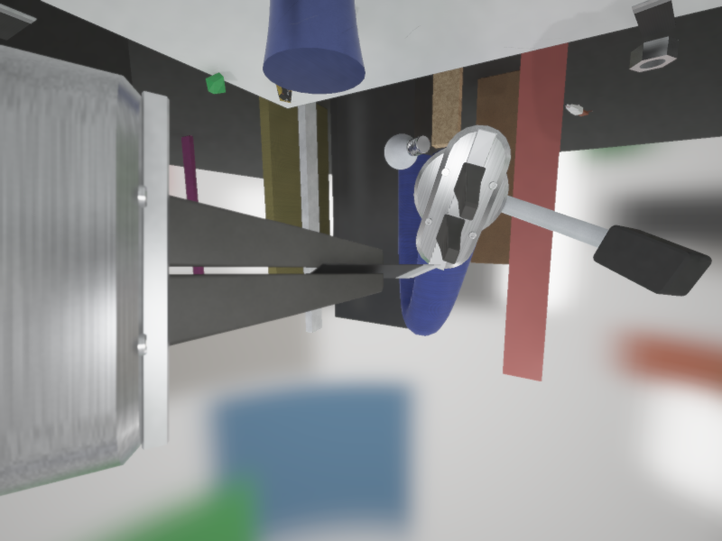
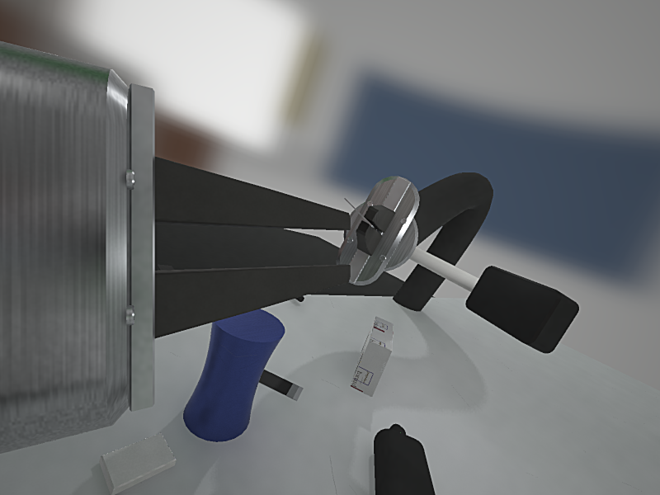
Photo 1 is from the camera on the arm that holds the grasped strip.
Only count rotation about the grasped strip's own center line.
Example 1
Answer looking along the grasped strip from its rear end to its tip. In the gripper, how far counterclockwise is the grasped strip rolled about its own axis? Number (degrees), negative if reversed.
17
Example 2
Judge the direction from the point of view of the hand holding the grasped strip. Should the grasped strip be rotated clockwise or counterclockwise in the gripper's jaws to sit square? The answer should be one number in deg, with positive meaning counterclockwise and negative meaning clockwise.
-17
